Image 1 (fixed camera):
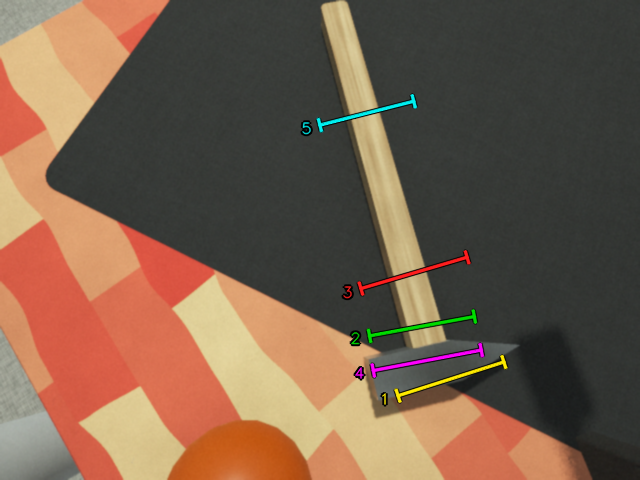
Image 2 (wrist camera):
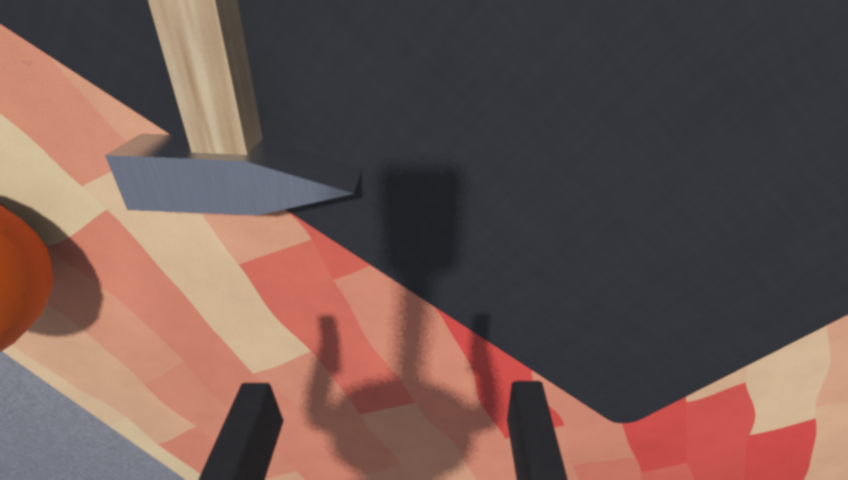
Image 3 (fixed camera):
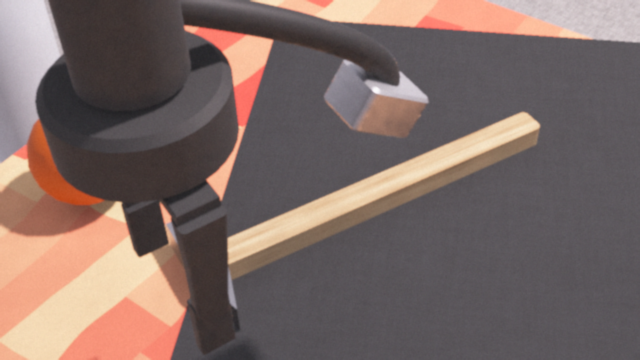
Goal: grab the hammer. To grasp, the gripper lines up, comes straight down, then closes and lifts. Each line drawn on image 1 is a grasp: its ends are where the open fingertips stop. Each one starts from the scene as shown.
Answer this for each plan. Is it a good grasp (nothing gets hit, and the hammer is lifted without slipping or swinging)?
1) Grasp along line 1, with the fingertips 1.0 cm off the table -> No.
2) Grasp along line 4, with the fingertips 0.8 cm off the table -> No.
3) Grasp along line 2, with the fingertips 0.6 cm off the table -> Yes.
